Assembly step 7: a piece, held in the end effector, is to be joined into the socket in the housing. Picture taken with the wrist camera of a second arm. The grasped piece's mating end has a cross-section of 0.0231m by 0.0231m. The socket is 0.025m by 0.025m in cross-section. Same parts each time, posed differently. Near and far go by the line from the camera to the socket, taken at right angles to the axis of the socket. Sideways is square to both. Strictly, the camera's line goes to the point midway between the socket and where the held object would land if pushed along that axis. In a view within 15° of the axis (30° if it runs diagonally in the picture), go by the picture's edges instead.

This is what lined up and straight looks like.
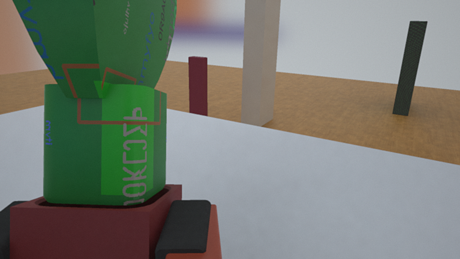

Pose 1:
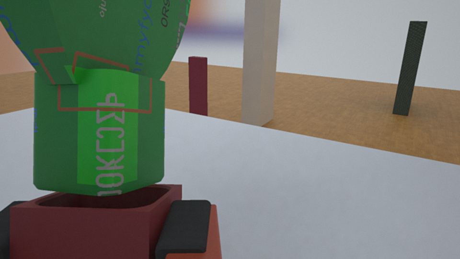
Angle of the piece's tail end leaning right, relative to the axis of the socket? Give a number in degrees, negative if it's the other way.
0
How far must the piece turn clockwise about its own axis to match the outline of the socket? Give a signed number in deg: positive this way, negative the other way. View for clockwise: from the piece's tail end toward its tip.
-14
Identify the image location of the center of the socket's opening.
(110, 193)

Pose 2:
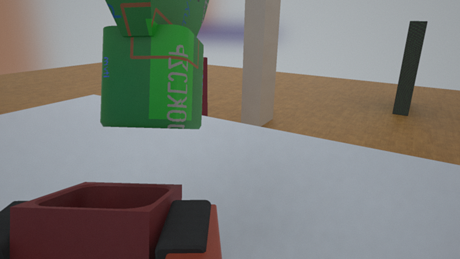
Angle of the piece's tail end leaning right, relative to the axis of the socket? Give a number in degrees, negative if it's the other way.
1
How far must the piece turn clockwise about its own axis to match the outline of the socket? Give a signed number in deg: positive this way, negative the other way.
-5
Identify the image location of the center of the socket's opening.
(110, 193)

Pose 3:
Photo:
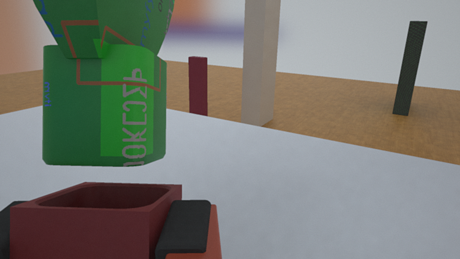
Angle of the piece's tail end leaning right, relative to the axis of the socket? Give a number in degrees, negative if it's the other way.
0
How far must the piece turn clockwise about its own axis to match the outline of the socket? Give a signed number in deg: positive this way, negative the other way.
0
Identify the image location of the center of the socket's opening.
(110, 193)

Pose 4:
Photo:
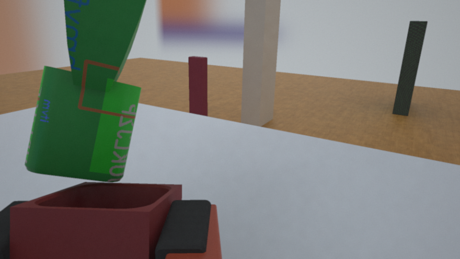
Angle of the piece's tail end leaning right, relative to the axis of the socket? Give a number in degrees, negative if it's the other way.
10
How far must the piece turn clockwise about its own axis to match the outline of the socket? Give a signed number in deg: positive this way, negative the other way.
24
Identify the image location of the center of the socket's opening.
(110, 193)
